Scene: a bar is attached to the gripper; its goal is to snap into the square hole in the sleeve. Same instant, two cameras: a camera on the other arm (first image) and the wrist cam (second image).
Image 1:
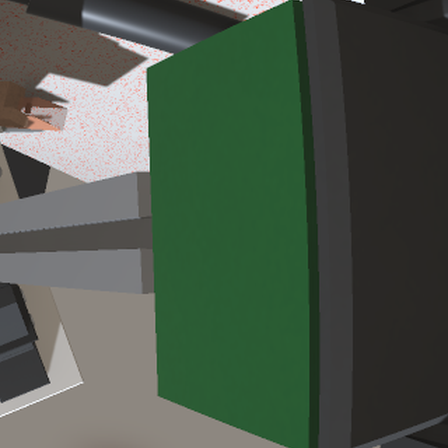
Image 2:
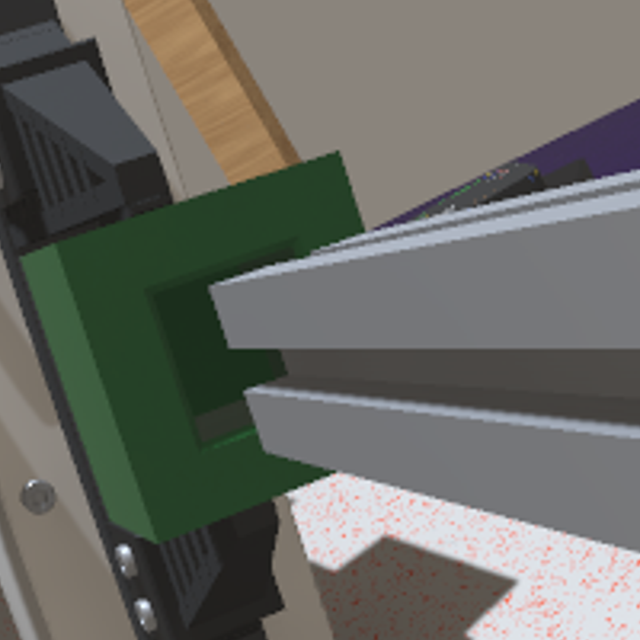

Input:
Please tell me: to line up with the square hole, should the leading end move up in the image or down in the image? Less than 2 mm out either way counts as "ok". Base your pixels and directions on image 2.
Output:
ok

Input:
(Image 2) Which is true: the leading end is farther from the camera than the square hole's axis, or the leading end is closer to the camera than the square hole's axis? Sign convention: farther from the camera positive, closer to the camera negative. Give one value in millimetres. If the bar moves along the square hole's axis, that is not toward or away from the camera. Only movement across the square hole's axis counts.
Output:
0.0

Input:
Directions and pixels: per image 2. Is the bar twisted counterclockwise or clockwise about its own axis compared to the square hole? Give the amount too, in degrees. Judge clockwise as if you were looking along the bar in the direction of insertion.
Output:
0°

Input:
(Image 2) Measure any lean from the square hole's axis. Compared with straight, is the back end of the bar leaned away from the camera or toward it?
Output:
Toward the camera

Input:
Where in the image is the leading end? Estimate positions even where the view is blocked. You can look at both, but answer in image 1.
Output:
[189, 231]

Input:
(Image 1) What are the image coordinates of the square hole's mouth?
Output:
[281, 227]

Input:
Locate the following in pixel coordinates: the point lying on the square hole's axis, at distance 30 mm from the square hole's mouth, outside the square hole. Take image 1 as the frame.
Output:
[146, 232]

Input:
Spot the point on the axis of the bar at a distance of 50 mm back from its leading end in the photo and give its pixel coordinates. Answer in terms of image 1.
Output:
[38, 241]

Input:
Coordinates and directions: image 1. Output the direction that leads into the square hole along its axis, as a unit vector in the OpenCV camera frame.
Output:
[0.46, -0.01, -0.89]

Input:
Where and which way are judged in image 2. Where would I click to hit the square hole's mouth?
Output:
[250, 343]

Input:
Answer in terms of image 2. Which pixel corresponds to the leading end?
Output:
[316, 341]

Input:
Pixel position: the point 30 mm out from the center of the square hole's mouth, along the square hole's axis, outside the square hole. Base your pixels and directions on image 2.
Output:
[367, 340]

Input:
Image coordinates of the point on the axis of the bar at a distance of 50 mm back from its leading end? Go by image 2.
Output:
[568, 337]

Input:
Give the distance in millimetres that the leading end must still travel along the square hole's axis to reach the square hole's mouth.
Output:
18.4 mm

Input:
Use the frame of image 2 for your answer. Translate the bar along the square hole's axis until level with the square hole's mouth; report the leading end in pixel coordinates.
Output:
[250, 342]

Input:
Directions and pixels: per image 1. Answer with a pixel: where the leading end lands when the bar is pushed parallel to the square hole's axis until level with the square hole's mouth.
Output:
[281, 227]

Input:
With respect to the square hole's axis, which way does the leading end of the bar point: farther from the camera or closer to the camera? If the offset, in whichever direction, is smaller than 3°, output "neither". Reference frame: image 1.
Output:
farther

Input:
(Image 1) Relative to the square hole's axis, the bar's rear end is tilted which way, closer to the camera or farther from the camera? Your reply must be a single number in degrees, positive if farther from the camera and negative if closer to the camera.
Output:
-4
